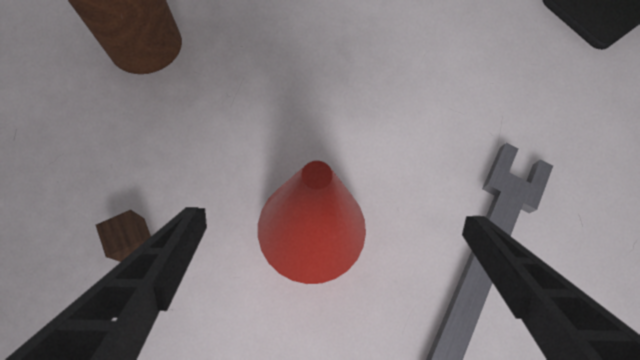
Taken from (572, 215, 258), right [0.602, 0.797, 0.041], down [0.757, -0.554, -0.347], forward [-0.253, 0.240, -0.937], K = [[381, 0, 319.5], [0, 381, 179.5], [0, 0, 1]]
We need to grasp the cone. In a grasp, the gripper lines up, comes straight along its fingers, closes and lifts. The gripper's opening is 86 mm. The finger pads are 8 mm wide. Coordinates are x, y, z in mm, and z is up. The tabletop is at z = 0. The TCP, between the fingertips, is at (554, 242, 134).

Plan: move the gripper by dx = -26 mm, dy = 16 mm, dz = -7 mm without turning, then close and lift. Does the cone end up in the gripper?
No

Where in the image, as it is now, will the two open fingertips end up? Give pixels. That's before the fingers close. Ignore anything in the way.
(211, 142) and (438, 150)

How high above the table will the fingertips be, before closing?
127 mm
